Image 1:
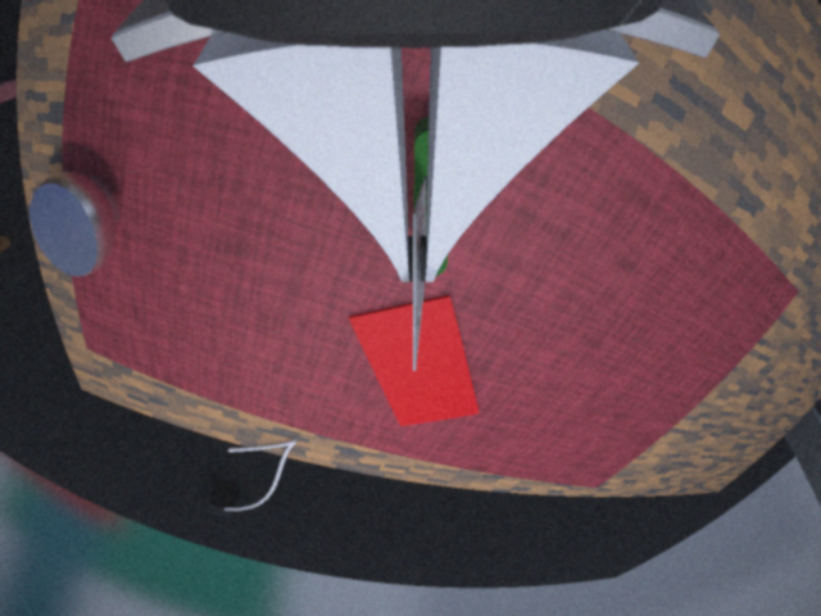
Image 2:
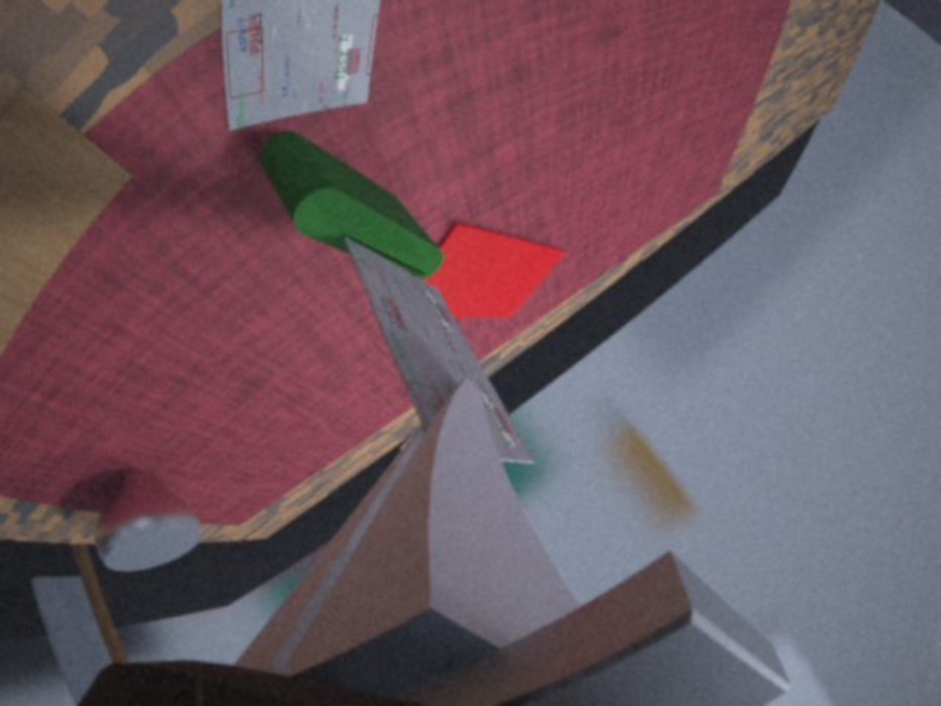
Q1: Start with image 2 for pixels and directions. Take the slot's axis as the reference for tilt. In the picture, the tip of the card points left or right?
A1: right

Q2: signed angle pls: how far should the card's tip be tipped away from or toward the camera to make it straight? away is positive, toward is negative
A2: -9°
